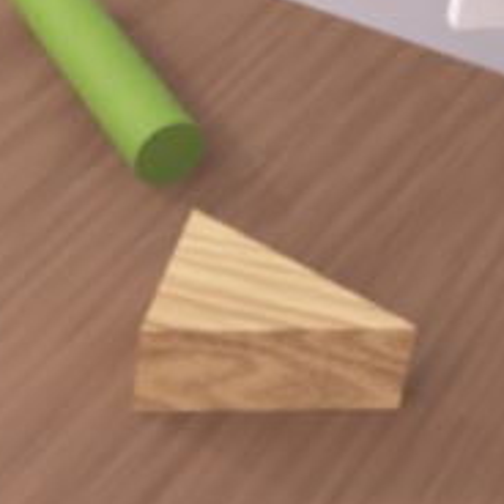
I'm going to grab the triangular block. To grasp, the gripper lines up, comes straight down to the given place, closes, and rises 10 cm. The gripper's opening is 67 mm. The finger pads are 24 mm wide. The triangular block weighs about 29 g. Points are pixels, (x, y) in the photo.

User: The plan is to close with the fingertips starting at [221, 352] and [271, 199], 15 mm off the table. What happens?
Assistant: A finger hits the triangular block on the way in.
